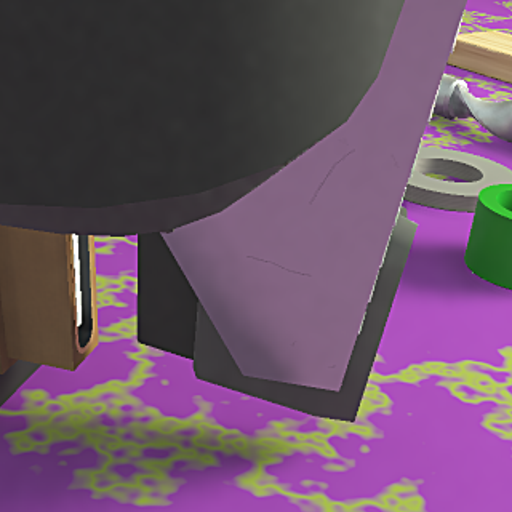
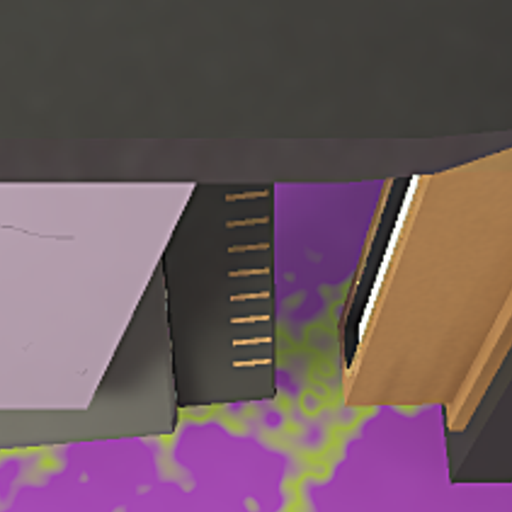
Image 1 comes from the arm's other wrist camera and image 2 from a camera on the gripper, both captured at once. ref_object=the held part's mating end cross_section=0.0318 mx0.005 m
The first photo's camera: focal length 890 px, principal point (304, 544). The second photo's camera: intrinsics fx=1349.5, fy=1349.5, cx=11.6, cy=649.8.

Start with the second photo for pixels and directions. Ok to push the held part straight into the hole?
Not yet. Tilt the held part's tail end 4.5 degrees toward the top of the picture and 5.3 degrees nearer to the camera, pivoting on its leading end. Roll it 16.3 degrees clockwise, as seen from its tail end. Then guide it straight in.
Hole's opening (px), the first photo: (80, 243)
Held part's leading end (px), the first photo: (143, 256)
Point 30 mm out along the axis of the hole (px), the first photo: (283, 284)
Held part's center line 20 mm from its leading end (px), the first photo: (276, 299)
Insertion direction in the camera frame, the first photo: [-0.97, -0.22, 0.10]
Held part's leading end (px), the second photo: (272, 263)
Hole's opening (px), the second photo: (377, 260)
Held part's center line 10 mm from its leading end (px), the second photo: (162, 275)
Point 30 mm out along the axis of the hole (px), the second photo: (46, 270)
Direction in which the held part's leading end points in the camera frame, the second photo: [0.99, -0.07, -0.16]
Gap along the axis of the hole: 9 mm
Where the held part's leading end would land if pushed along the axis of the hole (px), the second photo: (377, 260)
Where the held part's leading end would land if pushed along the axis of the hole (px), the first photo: (80, 244)
